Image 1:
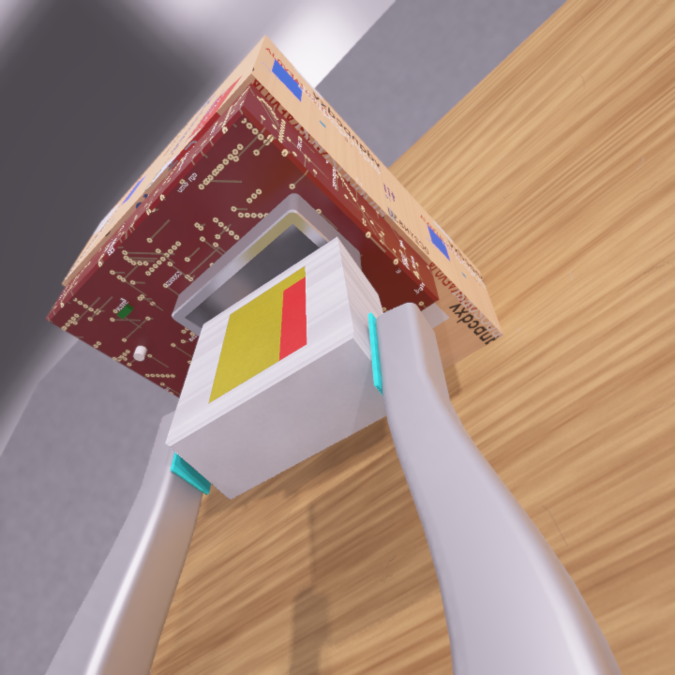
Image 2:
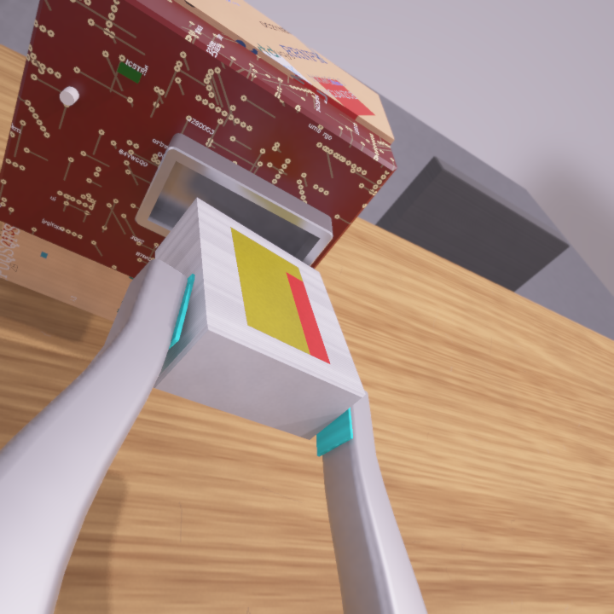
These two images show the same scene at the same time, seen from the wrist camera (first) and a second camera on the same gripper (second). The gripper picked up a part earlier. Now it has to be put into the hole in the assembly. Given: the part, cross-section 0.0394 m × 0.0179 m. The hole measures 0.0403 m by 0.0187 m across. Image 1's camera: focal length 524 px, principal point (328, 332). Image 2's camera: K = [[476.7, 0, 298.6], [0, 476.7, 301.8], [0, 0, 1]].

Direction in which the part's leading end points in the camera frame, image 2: [-0.20, -0.65, 0.73]
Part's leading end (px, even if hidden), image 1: (290, 308)
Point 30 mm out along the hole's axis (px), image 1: (249, 384)
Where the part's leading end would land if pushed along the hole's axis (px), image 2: (243, 250)
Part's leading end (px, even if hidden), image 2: (241, 261)
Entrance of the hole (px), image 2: (235, 229)
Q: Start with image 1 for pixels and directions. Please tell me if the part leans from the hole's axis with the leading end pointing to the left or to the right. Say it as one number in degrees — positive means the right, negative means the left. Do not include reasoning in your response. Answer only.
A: -1
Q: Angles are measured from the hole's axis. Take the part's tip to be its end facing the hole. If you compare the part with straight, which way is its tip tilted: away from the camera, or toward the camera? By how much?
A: Away from the camera, 11 degrees
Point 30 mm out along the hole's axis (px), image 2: (220, 307)
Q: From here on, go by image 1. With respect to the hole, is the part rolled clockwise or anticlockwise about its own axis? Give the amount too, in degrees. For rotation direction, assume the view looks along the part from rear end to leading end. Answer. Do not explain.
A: 10° clockwise
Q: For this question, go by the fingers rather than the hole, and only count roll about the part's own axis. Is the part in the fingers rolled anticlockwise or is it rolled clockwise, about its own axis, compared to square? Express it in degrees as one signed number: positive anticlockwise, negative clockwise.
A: 2
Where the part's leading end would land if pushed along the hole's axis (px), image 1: (291, 296)
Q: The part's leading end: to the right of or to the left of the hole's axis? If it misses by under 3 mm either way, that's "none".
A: Right
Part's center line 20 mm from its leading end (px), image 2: (251, 312)
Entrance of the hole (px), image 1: (263, 296)
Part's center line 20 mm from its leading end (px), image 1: (288, 352)
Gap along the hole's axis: 4.6 mm
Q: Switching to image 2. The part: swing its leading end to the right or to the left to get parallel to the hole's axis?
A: Right
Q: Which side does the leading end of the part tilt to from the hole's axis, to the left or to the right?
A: Left
